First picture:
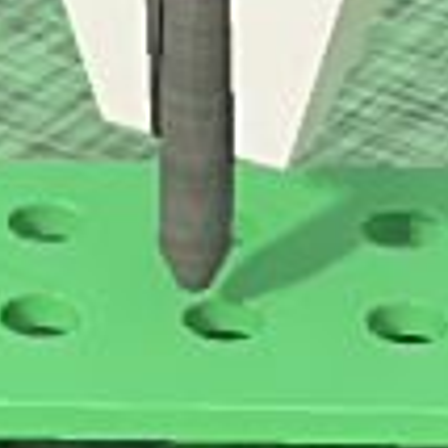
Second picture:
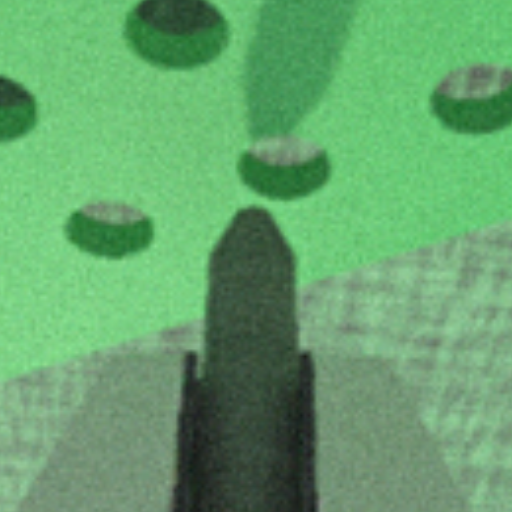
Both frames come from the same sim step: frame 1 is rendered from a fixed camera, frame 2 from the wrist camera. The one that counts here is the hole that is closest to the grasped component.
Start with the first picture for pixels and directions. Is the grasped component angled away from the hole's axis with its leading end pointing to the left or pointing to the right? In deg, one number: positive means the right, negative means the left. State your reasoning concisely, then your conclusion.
Leading end at [193, 283]
30 mm back along its center line: [200, 60]
If it were straight, that would be at [200, 61]
The difference has a component of 0.5 px to the right
At about 8.68 px/mm, that's 0.5 / 8.68 = 0.1 mm
Its tail end leans asin(0.1 / 30) = 0° that way
Final answer: 0
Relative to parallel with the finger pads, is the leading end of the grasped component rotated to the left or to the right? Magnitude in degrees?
0°
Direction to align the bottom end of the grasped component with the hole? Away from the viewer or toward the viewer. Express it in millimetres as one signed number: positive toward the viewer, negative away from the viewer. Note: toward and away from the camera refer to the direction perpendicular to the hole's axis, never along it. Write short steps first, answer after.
The first picture: leading end at [193, 283], hole at [224, 318]
The second picture: leading end at [253, 218], hole at [285, 169]
Let g be the gap along the axis, d the offset away from the first picture's camera, and s the offset to the right in the first picture
s ≈ -3.8 mm
In the first picture it looks 4.0 mm out along the axis: 0.85 g + 0.53 d = 4.0
In the second picture it looks 5.0 mm out along the axis: 0.76 g - 0.59 d - 0.29 s = 5.0
Solving: g = 4.9 mm, d = -0.3 mm
Final answer: -0.3
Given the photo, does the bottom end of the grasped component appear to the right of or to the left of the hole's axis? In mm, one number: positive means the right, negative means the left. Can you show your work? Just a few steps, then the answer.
Leading end at [193, 283], hole at [224, 318]
Gap along the axis ≈ 4.9 mm
Pushed straight in, it lands at [193, 318]
Its miss has a component of 31.8 px to the left
Scale that way ≈ 8.36 px/mm
Offset = 31.8 / 8.36 = 3.8 mm
Final answer: -3.8
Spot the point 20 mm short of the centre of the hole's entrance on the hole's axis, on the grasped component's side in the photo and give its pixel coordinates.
[229, 173]
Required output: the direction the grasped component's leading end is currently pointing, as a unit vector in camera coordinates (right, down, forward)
[-0.03, 0.87, 0.50]
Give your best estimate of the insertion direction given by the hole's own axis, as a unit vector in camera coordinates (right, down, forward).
[-0.03, 0.86, 0.50]
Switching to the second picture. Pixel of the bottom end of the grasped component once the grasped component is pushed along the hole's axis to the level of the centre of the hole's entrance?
[254, 181]
